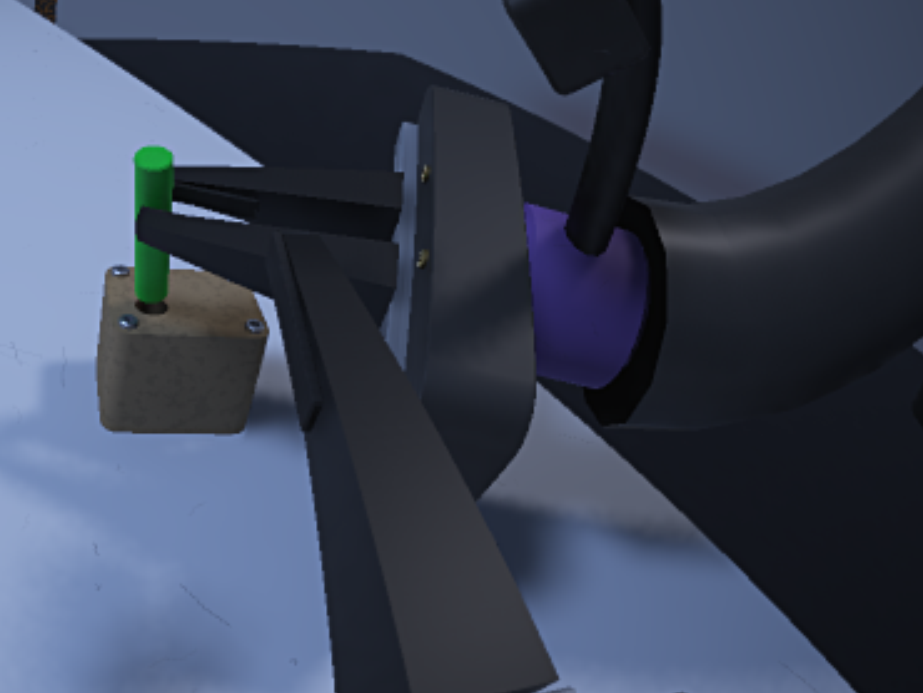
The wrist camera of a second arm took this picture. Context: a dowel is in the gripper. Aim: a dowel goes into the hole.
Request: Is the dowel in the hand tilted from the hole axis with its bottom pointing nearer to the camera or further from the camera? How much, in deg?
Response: further, 20°
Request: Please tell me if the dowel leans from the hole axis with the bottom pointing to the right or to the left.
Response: right
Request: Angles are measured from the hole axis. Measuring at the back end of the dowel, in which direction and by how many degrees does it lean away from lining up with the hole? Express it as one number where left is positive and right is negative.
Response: +4°
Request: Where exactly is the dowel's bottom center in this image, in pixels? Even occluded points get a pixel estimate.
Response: (151, 291)
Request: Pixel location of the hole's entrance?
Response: (151, 306)
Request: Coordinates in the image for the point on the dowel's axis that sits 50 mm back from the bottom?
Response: (153, 178)
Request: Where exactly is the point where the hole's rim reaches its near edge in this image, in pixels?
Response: (150, 315)
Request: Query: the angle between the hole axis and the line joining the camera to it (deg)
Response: 59°
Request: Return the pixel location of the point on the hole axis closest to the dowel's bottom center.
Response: (153, 290)
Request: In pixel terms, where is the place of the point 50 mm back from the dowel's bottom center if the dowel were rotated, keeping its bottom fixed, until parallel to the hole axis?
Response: (170, 150)
